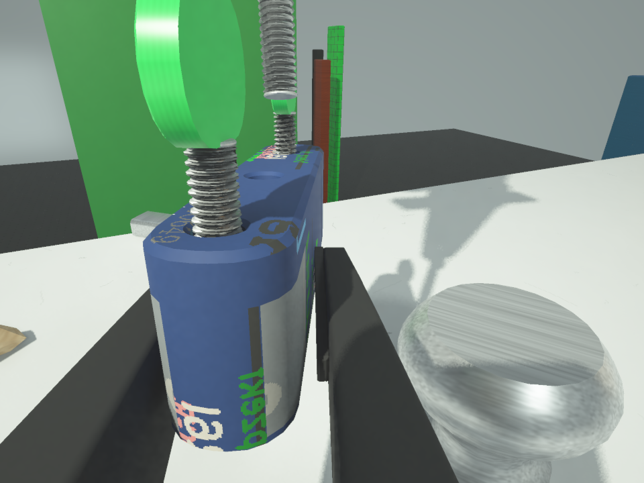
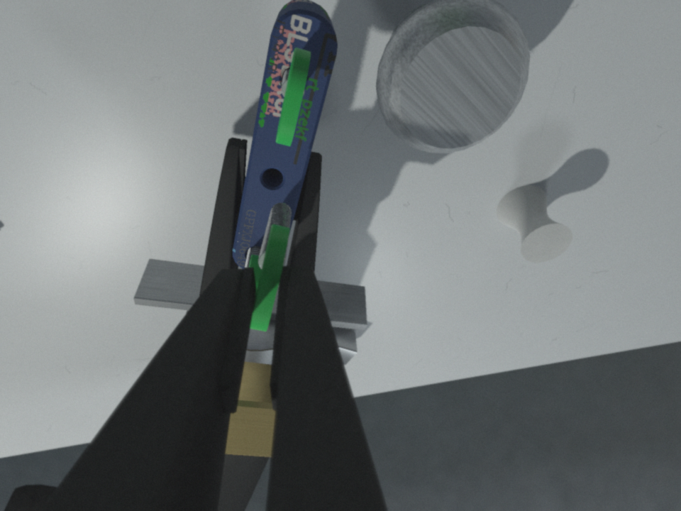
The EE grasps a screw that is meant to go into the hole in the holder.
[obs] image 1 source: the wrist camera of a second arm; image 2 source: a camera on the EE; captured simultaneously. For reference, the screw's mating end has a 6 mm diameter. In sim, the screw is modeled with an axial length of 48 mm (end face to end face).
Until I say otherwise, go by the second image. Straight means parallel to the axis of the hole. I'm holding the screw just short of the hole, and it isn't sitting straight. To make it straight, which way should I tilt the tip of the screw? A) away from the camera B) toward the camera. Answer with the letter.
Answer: B
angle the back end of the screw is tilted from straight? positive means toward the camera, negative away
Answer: +11°
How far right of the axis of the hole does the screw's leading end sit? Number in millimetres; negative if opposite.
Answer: 3.7
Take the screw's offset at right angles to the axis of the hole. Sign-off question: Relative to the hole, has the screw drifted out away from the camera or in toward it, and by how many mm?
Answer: Out away from the camera, 3.0 mm
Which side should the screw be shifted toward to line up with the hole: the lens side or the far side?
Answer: the lens side
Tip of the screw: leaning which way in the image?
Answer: Right
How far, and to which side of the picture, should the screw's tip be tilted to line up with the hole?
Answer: 2° to the left
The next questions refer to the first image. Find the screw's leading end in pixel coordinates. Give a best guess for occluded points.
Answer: [280, 97]
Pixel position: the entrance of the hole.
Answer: [264, 175]
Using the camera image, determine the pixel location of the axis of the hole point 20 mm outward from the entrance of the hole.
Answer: [259, 60]
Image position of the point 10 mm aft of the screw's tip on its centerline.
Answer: [277, 34]
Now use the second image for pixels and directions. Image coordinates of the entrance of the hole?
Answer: [272, 178]
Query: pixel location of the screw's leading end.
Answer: [281, 211]
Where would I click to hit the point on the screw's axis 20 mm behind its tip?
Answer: [276, 238]
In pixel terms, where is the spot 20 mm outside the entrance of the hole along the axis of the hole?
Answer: [267, 211]
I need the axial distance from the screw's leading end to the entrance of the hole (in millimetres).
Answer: 14.1 mm
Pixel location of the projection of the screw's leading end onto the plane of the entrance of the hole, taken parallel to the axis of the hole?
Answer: [283, 189]
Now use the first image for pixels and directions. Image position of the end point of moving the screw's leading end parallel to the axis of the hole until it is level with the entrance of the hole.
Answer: [282, 178]
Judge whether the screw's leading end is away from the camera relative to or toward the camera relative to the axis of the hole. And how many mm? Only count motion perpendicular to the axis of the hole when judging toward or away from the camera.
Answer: Toward, 3.3 mm
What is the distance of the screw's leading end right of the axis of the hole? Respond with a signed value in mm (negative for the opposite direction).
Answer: 3.4
